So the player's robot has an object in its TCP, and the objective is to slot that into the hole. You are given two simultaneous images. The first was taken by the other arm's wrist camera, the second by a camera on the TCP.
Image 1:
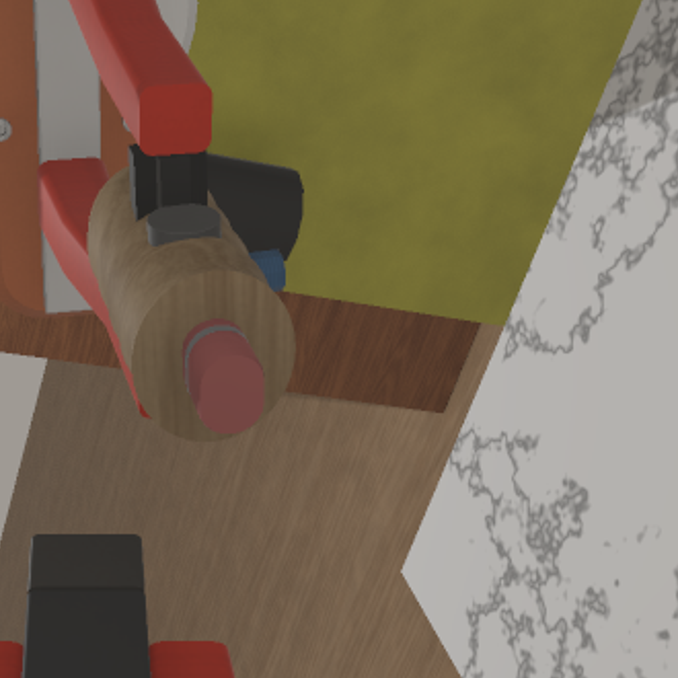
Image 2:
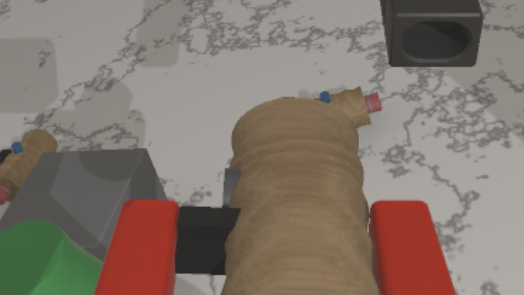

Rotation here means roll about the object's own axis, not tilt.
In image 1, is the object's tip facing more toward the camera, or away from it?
Toward
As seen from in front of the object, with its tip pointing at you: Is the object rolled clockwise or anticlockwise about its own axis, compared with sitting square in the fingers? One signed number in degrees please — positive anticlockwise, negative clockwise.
3
